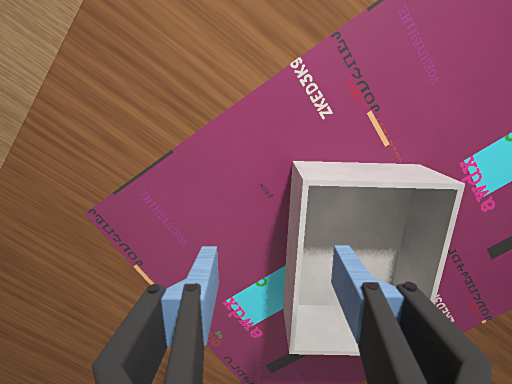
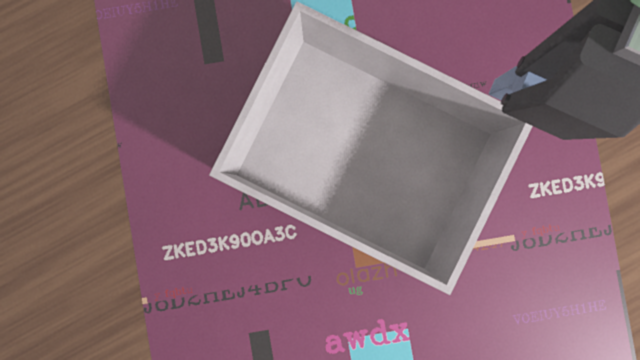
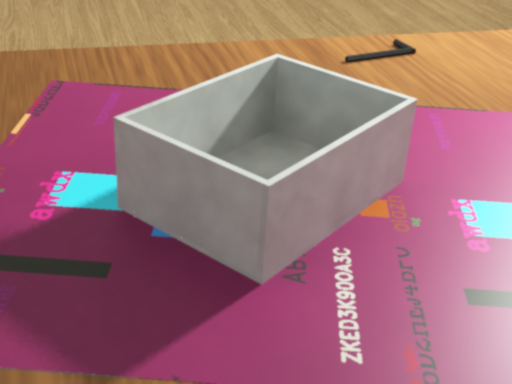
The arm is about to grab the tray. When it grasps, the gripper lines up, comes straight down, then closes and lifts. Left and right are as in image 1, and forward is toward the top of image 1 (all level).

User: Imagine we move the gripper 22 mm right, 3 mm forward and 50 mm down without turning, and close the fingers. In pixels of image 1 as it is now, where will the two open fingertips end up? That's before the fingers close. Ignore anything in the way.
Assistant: (257, 221) and (346, 221)

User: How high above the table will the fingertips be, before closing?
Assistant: 64 mm

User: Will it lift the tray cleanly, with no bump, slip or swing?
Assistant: No

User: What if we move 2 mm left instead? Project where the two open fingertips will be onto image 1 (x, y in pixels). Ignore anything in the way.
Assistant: (213, 265) and (328, 264)

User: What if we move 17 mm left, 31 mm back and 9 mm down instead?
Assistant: (194, 302) and (296, 301)

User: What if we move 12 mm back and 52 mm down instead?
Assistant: (227, 241) and (313, 240)

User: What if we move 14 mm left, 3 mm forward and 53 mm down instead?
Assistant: (206, 220) and (293, 220)
